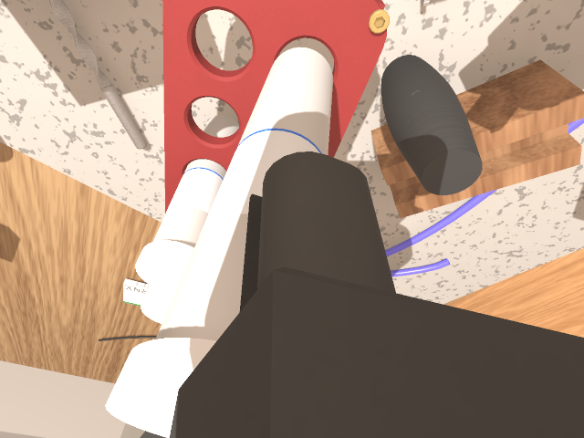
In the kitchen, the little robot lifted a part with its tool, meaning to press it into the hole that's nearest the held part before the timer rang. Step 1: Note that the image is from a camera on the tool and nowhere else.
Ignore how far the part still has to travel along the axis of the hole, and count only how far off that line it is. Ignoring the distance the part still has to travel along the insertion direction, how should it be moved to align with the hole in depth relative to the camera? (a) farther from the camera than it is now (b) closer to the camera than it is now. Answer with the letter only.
a
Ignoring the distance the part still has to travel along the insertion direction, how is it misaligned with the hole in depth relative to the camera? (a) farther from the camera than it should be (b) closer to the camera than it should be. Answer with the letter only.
b
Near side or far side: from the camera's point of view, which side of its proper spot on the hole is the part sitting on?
Near side
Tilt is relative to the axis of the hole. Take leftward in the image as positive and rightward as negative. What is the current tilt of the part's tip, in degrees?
-4°
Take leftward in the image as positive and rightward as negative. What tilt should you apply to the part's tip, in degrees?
4°
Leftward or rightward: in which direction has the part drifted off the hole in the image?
Leftward
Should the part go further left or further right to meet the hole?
right
